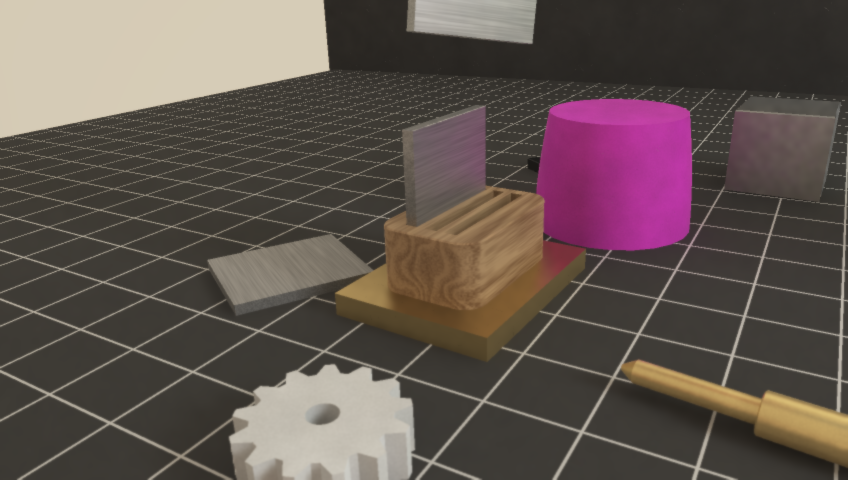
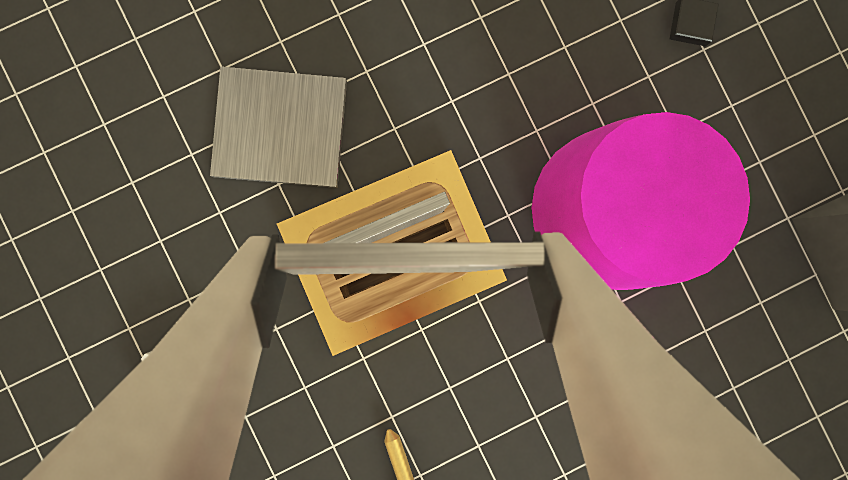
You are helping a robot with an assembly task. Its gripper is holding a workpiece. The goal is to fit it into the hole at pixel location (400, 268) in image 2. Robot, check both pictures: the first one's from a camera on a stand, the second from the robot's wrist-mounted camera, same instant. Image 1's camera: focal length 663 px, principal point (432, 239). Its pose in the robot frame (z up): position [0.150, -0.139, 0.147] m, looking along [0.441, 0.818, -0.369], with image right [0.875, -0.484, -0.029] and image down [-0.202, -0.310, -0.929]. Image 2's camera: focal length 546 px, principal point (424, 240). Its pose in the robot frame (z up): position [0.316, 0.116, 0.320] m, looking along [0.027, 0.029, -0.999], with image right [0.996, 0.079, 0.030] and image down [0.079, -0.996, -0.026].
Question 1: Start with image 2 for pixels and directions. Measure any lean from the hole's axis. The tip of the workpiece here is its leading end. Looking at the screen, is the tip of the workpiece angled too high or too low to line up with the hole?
Too low

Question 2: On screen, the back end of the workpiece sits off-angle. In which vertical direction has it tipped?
Up

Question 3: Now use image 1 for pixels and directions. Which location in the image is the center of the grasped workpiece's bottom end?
(472, 38)

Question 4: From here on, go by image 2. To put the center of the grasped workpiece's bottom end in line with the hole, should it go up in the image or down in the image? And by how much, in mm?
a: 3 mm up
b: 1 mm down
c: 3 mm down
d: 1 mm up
c

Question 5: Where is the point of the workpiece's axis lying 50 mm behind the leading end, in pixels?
(402, 259)

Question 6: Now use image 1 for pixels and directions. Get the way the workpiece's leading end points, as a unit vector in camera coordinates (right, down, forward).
[-0.07, 0.97, 0.25]

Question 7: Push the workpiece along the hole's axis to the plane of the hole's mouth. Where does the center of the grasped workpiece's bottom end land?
(473, 212)

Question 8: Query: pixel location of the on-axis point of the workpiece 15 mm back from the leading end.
(475, 1)

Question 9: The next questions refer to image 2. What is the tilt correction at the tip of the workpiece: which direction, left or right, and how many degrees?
Right, 8.6°

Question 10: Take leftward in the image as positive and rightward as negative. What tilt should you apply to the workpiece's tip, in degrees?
-8.6°

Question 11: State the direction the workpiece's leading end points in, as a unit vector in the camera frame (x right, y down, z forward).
[-0.18, 0.08, 0.98]

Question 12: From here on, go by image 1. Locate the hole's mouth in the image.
(486, 212)

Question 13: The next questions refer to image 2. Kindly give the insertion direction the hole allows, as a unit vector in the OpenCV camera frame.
[-0.03, 0.03, 1.00]

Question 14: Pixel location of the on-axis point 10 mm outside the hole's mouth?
(399, 268)

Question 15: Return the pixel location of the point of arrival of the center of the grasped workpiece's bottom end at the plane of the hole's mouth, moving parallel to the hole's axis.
(390, 262)

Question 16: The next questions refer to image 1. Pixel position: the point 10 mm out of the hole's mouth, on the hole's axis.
(486, 192)

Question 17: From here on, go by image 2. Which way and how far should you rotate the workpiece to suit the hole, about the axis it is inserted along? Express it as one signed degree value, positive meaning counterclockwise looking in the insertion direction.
+22.5°

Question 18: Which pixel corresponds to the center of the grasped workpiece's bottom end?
(383, 265)

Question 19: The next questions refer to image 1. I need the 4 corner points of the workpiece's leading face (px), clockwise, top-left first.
(406, 31), (414, 31), (532, 44), (523, 44)
